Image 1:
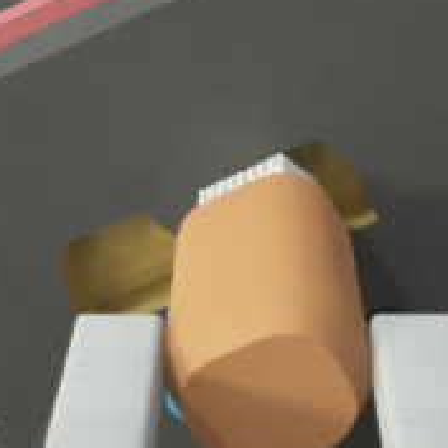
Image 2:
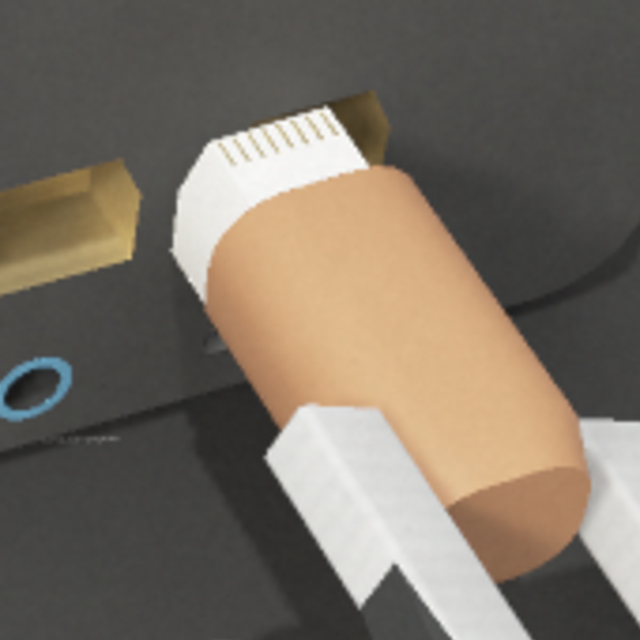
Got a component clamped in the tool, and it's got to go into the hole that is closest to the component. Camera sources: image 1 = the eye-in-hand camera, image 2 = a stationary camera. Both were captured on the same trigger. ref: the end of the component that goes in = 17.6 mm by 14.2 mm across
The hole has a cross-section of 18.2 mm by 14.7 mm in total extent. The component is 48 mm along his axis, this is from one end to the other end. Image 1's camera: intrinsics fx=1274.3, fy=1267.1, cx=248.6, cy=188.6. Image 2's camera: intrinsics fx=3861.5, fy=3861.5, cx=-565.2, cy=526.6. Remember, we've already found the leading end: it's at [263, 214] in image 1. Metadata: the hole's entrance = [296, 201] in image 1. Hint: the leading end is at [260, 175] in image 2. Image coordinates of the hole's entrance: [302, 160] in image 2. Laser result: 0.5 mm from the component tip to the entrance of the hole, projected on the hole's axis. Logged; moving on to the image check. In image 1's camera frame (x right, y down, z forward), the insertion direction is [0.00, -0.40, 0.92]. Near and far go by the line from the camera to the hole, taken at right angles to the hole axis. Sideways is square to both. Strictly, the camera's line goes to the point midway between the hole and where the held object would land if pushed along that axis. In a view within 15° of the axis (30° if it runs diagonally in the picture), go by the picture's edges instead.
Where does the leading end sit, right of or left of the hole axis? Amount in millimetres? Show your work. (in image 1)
Leading end at [263, 214], hole at [296, 201]
Gap along the axis ≈ 0.5 mm
Pushed straight in, it lands at [263, 212]
Its miss has a component of 33.4 px left
Scale that way ≈ 7.27 px/mm
Offset = 33.4 / 7.27 = 4.6 mm
Final answer: Left, 4.6 mm
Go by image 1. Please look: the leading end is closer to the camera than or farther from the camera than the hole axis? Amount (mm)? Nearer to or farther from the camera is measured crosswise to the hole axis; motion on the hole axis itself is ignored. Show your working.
Image 1: leading end at [263, 214], hole at [296, 201]
Image 2: leading end at [260, 175], hole at [302, 160]
Let g be the gap along the axis, d the offset away from image 1's camera, and s the offset to the right in image 1
s ≈ -4.6 mm
In image 1 it looks 1.5 mm out along the axis: 0.41 g + 0.91 d + 0.03 s = 1.5
In image 2 it looks -1.1 mm out along the axis: 0.81 g + 0.37 d + 0.46 s = -1.1
Solving: g = 0.5 mm, d = 1.6 mm
Final answer: Farther, 1.6 mm
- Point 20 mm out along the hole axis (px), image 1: [301, 267]
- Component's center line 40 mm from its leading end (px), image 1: [267, 367]
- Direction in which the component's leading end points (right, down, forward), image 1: [0.00, -0.40, 0.92]
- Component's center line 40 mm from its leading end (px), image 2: [458, 471]
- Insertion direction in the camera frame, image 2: [-0.32, -0.72, 0.61]
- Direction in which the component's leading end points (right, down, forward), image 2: [-0.32, -0.72, 0.61]
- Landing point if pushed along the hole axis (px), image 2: [257, 171]
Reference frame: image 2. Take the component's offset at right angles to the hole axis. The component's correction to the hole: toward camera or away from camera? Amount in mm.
Away from camera, 2.6 mm.
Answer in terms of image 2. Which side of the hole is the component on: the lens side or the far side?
the lens side
